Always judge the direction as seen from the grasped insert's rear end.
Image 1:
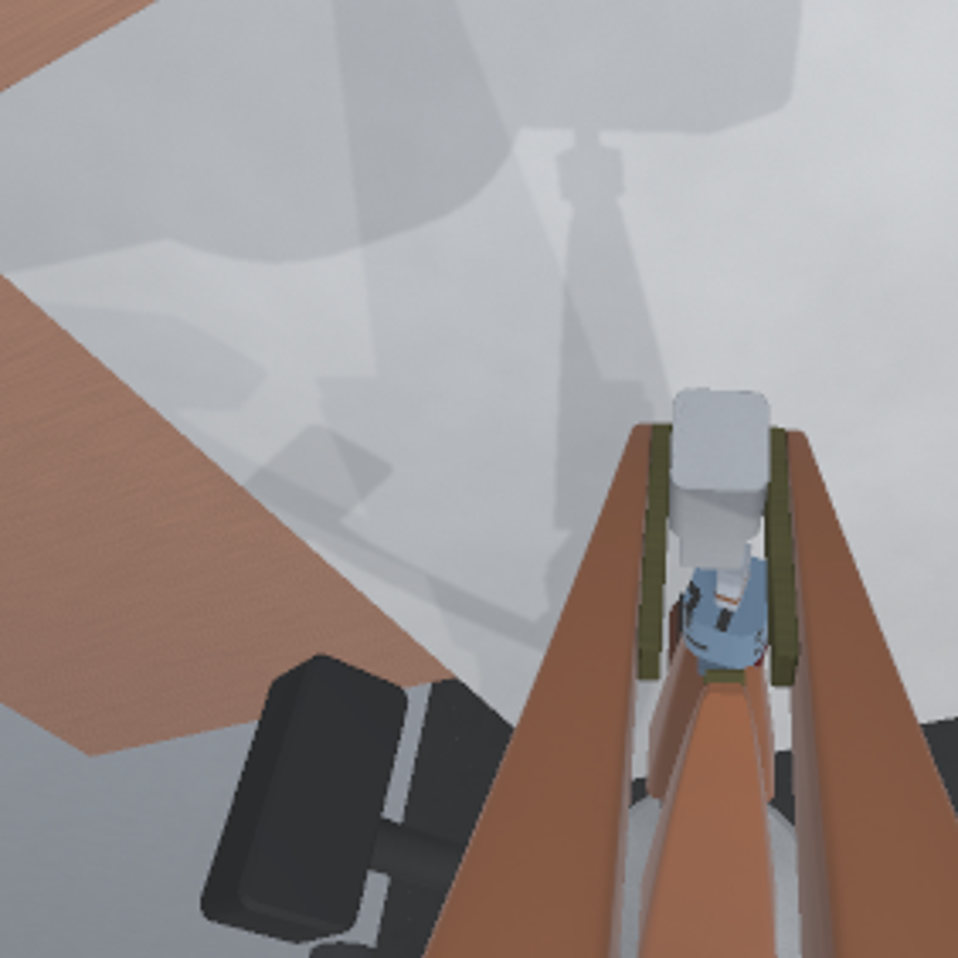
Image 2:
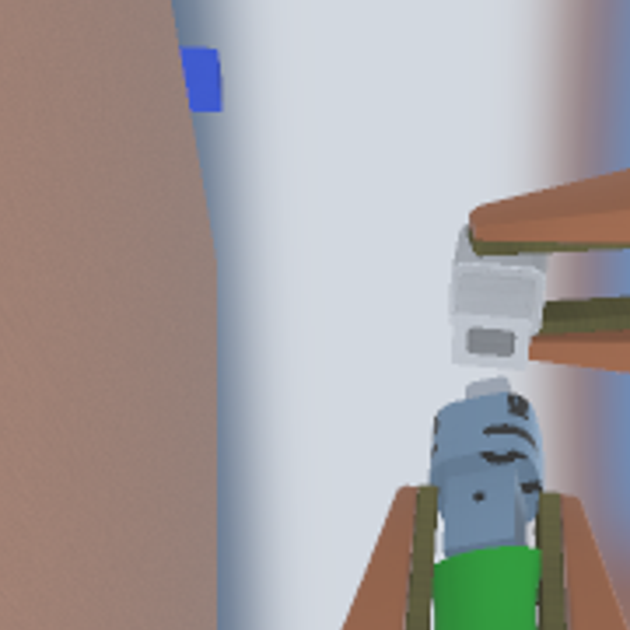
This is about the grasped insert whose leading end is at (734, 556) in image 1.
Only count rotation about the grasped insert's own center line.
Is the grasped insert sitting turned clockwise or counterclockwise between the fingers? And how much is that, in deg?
counterclockwise, 18.1°
